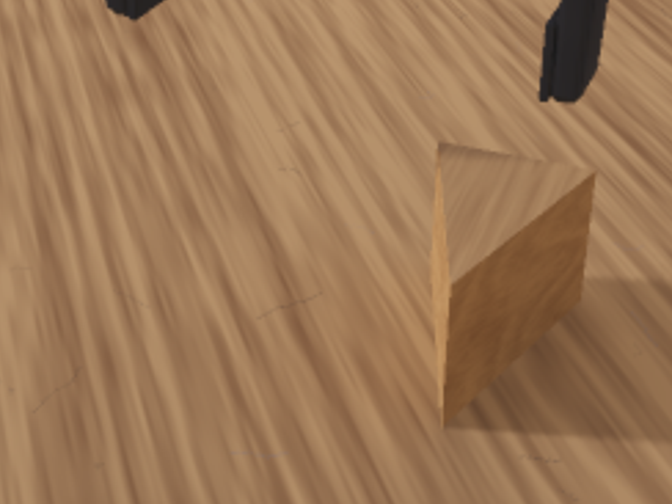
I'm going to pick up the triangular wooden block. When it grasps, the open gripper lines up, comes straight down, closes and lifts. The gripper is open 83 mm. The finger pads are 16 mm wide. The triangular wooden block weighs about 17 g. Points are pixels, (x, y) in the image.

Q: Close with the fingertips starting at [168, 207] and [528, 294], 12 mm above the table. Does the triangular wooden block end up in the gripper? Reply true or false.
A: false
